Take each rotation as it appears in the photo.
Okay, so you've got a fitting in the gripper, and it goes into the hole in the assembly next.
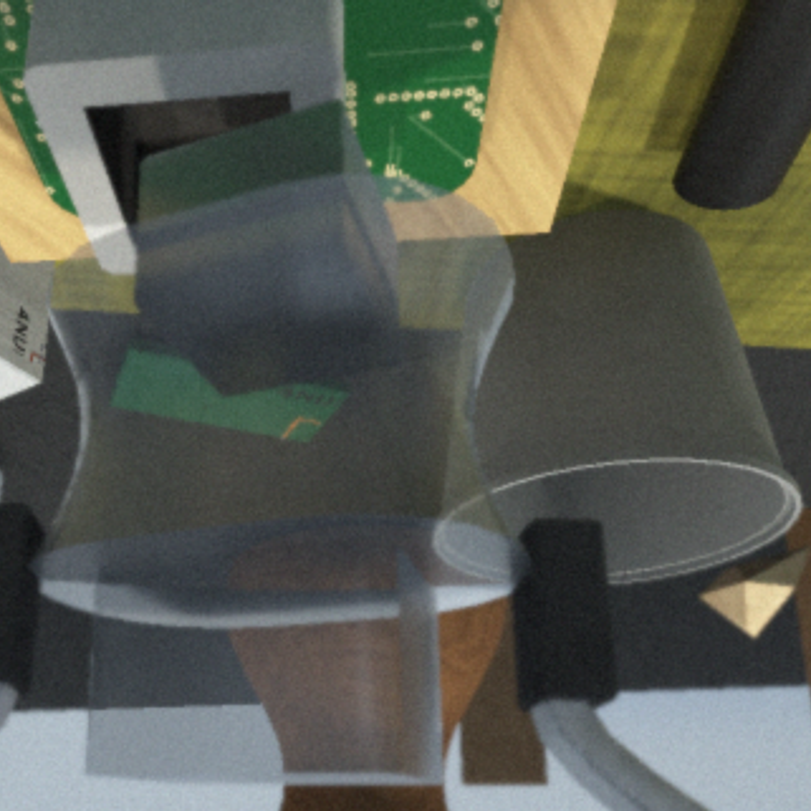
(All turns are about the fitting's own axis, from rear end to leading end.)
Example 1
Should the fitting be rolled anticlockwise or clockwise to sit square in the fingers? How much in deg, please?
23° clockwise
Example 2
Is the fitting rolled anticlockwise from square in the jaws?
yes
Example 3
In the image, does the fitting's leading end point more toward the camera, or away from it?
away
